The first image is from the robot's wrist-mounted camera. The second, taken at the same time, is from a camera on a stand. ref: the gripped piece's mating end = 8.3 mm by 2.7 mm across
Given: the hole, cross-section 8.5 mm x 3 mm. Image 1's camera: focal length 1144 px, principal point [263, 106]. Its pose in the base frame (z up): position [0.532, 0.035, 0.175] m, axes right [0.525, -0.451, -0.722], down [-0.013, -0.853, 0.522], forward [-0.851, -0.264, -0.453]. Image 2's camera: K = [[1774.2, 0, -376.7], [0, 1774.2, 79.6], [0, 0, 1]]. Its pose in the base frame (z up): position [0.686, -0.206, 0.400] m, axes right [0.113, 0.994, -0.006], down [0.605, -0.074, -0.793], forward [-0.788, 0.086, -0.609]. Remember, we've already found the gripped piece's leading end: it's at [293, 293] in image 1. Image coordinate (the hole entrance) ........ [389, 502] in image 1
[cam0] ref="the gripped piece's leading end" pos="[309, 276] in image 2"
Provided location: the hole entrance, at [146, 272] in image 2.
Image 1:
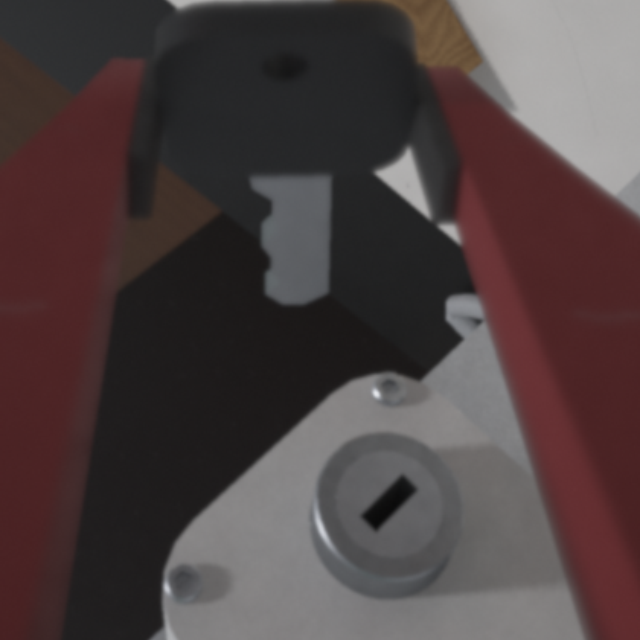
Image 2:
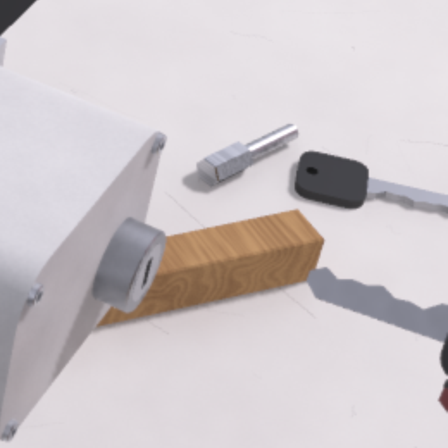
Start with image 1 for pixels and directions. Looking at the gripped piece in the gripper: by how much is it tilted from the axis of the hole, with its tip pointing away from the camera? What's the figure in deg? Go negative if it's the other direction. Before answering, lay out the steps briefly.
Tip at [293, 293]
50 mm back along its center line: [284, 40]
If it were straight, that would be at [327, 7]
The difference has a component of 38.6 px closer to the camera
At about 8.62 px/mm, that's 38.6 / 8.62 = 4.5 mm
Its rear end leans asin(4.5 / 50) = 5° that way, so its tip points farther from the camera
=> 5
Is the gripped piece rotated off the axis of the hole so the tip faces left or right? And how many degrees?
3° right
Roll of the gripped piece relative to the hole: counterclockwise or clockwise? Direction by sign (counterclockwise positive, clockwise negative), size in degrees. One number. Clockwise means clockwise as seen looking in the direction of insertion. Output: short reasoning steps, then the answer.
Across its tip, its midline runs from [283, 294] to [303, 293]
Matched to the hole, that would run from [286, 300] to [300, 287]
So it's rolled about 44° clockwise
=> -44
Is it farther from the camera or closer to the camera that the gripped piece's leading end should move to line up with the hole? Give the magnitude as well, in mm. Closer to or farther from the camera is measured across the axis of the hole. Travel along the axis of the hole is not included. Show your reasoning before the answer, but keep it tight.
Image 1: tip at [293, 293], hole at [389, 502]
Image 2: tip at [309, 276], hole at [146, 272]
Let g be the gap along the axis, d the offset away from image 1's camera, and s the offset to the right in image 1
s ≈ -17.5 mm
In image 1 it looks 18.1 mm out along the axis: 0.36 g + 0.92 d + 0.14 s = 18.1
In image 2 it looks 32.0 mm out along the axis: 0.98 g + 0.19 d - 0.05 s = 32.0
Solving: g = 29.7 mm, d = 10.7 mm
=> 10.7 mm closer
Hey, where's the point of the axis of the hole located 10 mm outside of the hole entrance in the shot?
[399, 474]
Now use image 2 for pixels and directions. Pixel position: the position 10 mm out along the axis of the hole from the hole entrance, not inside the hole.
[188, 291]
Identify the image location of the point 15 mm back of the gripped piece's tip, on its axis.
[377, 299]
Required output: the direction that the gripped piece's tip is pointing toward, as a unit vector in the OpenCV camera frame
[-0.79, -0.28, 0.55]
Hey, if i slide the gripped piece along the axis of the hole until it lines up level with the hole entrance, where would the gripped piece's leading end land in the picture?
[184, 223]
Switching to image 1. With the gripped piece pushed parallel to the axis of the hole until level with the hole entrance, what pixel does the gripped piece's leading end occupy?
[281, 398]
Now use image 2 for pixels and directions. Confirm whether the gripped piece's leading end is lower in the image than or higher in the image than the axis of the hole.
higher
